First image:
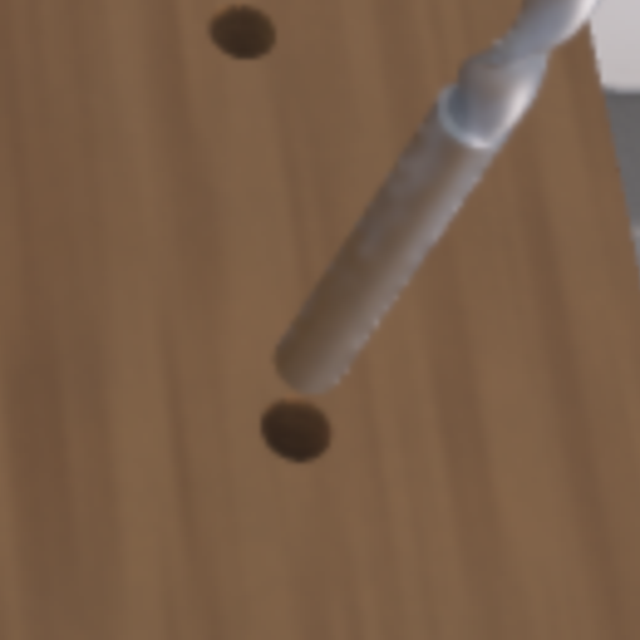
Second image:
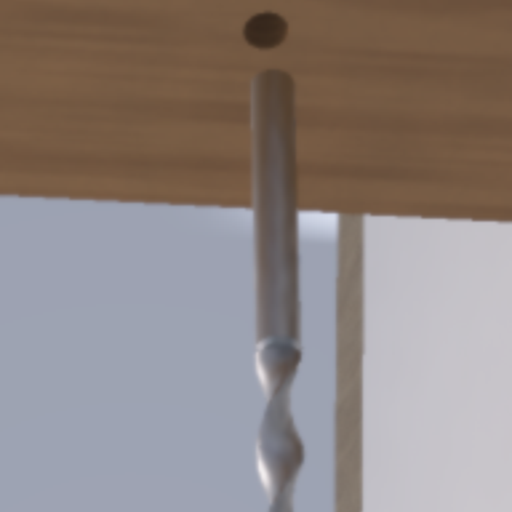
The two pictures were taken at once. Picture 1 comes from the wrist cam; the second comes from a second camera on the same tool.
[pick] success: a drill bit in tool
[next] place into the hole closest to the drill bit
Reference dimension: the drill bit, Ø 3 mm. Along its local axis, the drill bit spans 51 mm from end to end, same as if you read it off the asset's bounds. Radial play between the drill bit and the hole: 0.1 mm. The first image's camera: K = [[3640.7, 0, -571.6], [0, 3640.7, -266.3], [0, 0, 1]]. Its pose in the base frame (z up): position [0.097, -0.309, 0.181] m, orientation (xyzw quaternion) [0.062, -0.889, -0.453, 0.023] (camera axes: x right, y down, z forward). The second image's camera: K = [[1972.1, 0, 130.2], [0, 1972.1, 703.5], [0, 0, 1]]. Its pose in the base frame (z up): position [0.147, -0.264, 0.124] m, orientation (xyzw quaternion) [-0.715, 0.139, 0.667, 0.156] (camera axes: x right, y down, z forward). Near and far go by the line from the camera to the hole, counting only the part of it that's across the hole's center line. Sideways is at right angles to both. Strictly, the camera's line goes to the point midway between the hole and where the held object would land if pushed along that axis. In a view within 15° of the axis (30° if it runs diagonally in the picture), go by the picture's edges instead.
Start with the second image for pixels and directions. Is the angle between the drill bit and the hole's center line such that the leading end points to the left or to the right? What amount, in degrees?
right, 1°
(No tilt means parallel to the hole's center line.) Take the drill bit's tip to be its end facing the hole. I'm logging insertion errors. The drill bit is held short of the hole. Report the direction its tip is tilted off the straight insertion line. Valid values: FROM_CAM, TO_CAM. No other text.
TO_CAM
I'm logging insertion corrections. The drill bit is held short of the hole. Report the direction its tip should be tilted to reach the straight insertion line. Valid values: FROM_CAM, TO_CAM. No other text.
FROM_CAM
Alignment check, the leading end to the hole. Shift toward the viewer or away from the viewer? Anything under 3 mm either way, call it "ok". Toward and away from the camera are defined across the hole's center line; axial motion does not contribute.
ok
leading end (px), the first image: (305, 366)
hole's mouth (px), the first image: (296, 429)
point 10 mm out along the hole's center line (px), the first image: (340, 329)
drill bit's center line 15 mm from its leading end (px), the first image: (412, 206)
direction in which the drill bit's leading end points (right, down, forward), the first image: [-0.10, 0.58, 0.81]
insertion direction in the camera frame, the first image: [0.00, 0.59, 0.81]
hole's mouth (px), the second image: (266, 31)
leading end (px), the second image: (272, 81)
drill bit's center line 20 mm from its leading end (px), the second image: (277, 315)
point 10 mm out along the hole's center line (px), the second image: (271, 128)
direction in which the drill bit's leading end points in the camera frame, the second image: [0.01, -0.90, 0.44]
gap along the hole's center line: 6.1 mm
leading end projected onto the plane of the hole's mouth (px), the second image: (269, 22)
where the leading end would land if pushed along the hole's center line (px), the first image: (278, 426)
